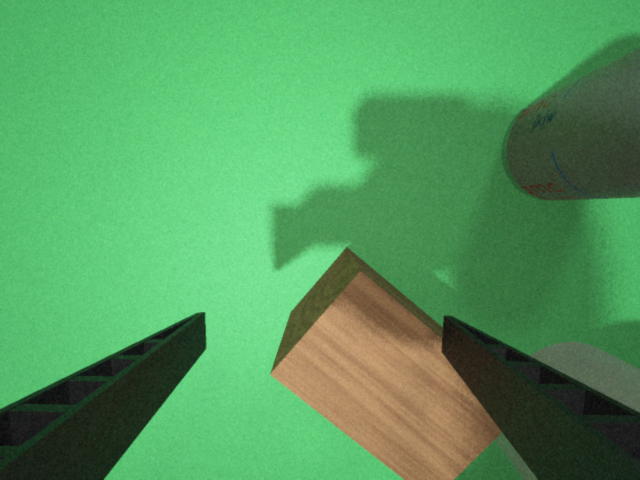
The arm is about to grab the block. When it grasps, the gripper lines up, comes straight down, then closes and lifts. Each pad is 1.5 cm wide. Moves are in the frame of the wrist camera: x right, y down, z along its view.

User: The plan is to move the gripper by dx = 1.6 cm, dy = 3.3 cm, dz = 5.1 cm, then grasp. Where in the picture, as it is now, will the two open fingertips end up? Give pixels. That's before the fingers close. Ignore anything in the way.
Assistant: [269, 357] and [431, 360]

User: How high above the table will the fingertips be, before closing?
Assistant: 3.2 cm

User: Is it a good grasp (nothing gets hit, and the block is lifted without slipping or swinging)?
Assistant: No.

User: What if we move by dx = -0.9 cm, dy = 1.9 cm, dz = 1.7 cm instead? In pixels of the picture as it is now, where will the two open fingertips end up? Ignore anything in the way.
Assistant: [201, 358] and [406, 361]

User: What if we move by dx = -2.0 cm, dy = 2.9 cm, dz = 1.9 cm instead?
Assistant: [181, 378] and [383, 381]

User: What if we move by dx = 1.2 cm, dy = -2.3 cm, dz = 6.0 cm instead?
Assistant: [265, 261] and [419, 263]
